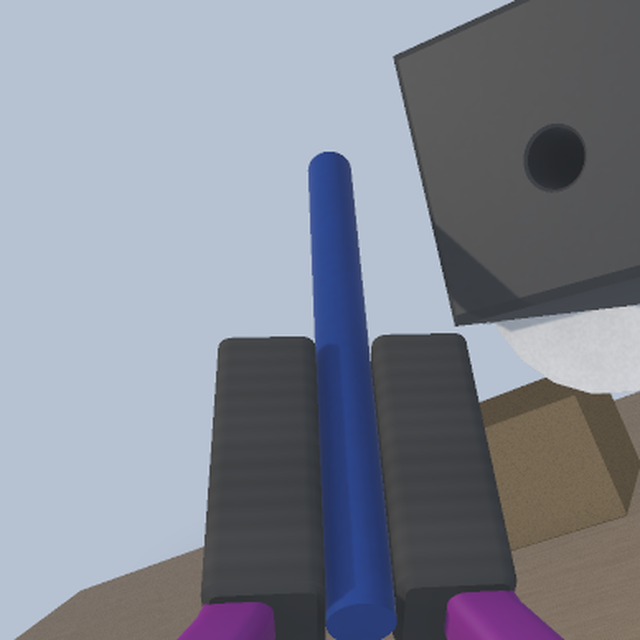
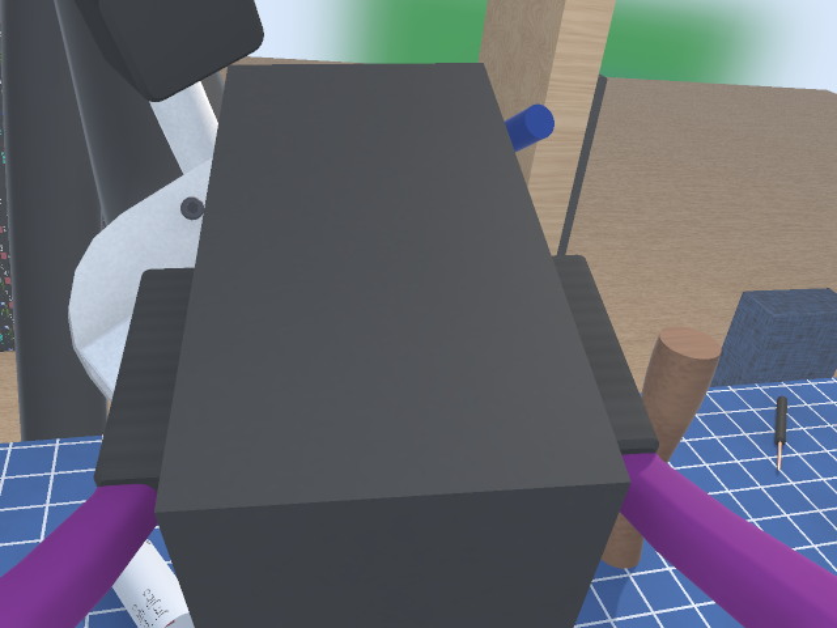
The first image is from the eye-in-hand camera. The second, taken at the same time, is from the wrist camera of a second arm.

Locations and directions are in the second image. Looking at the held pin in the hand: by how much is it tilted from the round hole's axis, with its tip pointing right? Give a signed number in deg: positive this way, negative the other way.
30
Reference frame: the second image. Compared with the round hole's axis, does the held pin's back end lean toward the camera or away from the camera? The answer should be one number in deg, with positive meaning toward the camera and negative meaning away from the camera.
-42
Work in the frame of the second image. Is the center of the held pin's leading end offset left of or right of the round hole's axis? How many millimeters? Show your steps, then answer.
Tip at (539, 121), round hole at (359, 173)
Gap along the axis ≈ 1.7 mm
Pushed straight in, it lands at (542, 128)
Its miss has a component of 189.2 px right
Scale that way ≈ 8.46 px/mm
Offset = 189.2 / 8.46 = 22.4 mm
So: right, 22.4 mm
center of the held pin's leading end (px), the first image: (329, 170)
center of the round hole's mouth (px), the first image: (554, 158)
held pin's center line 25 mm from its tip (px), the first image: (341, 337)
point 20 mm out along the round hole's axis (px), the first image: (442, 131)
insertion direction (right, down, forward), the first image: [0.52, -0.11, 0.85]
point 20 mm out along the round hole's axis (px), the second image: (352, 93)
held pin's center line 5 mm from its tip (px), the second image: (517, 133)
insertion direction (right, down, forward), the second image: [0.10, 0.69, -0.72]
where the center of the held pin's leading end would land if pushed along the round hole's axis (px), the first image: (339, 172)
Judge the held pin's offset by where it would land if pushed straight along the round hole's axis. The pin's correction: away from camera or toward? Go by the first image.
Toward the camera.
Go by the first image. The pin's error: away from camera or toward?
Away from the camera.
